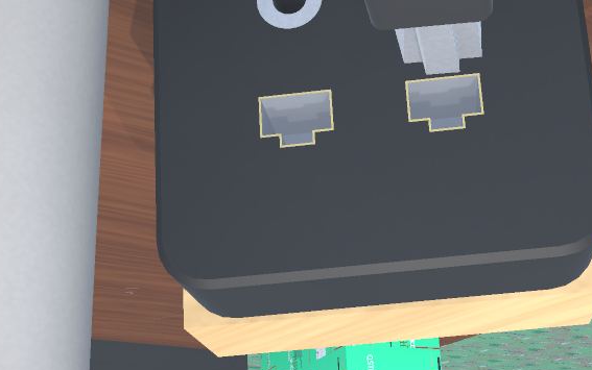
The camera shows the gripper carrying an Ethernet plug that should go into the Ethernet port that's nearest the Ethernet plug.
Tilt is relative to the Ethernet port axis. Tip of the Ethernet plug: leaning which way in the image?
Right
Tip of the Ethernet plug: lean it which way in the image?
Left
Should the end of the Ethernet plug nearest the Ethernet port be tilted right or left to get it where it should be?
left
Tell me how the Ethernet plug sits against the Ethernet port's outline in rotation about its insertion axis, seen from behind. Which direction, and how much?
Clockwise, 4.5 degrees
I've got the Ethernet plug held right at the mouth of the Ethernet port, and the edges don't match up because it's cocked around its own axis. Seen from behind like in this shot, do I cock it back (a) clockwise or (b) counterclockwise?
b
